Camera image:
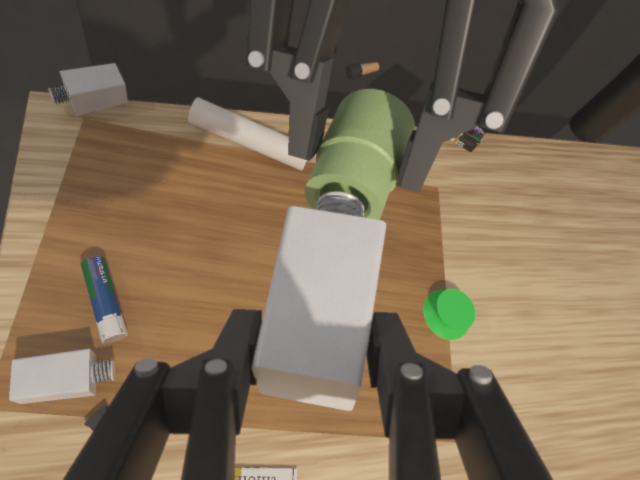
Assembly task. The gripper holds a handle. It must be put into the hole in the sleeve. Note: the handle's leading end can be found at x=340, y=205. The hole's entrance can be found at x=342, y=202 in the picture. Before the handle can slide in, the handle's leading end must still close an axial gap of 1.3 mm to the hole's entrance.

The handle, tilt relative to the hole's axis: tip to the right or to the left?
left
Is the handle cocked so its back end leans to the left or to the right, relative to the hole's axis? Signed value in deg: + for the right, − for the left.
+9
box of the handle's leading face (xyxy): [318, 191, 362, 219]
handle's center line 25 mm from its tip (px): x=328, y=272
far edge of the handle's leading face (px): x=335, y=218
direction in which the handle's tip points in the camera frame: [0.17, -0.83, 0.53]
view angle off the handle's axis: 53°
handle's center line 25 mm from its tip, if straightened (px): x=314, y=268
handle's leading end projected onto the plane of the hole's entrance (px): x=341, y=203
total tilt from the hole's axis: 9°
